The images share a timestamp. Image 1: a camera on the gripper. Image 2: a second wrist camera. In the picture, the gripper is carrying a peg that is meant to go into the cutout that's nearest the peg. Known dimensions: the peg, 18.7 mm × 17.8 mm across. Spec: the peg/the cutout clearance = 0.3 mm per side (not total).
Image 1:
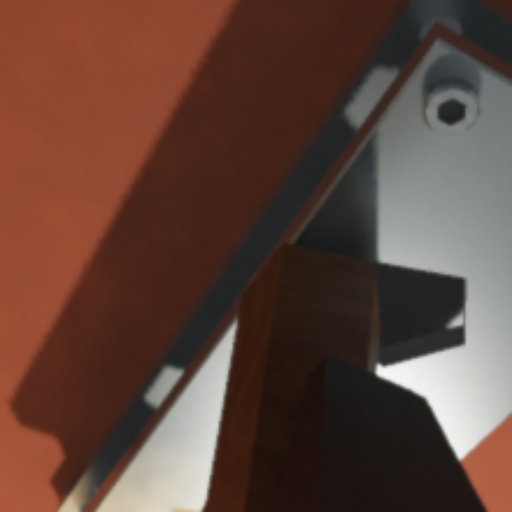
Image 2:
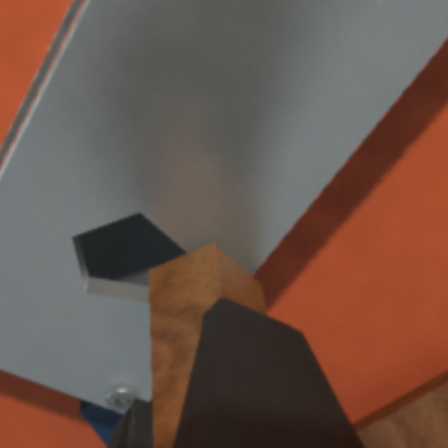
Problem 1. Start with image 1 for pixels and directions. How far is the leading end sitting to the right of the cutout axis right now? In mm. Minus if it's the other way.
-11

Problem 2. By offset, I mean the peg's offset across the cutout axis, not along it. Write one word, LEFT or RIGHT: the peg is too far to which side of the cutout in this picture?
LEFT

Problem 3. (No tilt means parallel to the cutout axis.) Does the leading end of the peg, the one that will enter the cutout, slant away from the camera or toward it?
toward

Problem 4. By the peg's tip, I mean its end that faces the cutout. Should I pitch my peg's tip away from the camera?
Yes.

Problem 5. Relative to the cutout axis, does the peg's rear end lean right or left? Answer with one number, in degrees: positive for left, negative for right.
4

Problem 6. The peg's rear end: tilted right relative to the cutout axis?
no

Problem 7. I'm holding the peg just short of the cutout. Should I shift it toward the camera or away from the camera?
I should shift it away from the camera.

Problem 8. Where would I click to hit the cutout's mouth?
[403, 316]

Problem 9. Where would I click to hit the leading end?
[316, 291]

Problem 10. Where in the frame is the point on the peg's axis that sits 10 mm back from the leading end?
[309, 350]

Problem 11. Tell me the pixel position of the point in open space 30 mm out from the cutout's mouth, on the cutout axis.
[414, 494]

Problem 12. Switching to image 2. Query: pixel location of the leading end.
[201, 290]

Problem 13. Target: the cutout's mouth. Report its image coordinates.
[129, 262]

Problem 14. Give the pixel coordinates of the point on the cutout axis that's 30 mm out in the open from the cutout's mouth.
[116, 403]

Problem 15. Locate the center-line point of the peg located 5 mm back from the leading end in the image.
[203, 308]

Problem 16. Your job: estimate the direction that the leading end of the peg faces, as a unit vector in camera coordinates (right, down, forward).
[-0.06, -0.61, 0.79]

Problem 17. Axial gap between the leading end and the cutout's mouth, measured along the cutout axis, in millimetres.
1 mm

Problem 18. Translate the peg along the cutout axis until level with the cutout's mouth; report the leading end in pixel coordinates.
[201, 285]

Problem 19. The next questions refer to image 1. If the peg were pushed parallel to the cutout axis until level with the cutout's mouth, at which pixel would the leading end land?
[316, 285]

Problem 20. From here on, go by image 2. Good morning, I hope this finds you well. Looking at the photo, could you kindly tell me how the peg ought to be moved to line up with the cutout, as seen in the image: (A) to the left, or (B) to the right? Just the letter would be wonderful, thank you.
A
